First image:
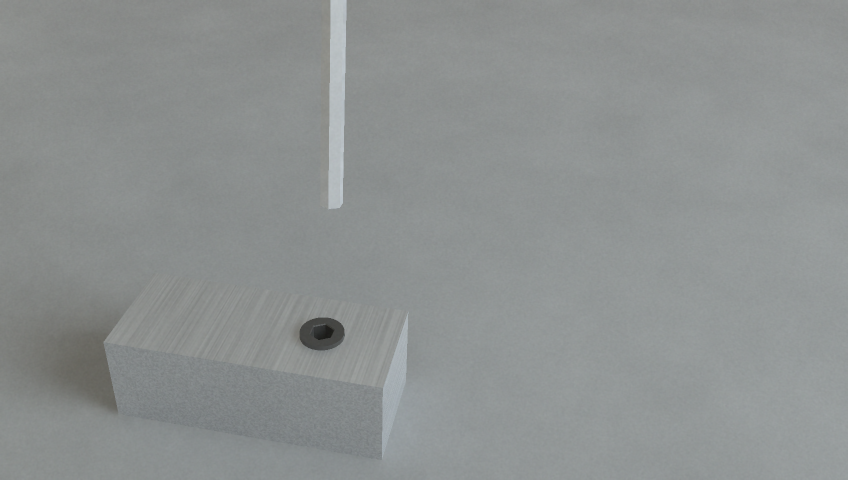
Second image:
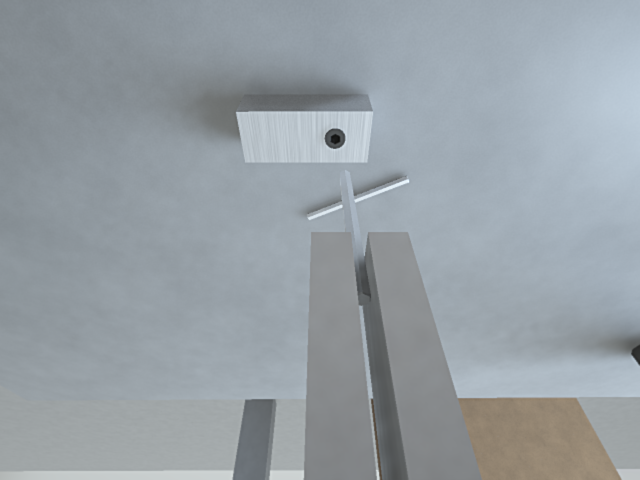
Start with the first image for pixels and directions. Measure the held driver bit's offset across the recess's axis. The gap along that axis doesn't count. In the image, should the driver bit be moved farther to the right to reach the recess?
No

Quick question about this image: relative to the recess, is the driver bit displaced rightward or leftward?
It's displaced rightward.

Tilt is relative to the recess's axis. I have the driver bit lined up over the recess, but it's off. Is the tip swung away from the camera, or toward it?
Toward the camera.

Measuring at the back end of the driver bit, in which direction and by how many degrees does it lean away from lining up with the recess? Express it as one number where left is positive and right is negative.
-2°

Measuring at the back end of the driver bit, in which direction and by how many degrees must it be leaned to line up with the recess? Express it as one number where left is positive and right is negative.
+2°

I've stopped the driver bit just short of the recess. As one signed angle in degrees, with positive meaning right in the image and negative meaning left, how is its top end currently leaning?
2°
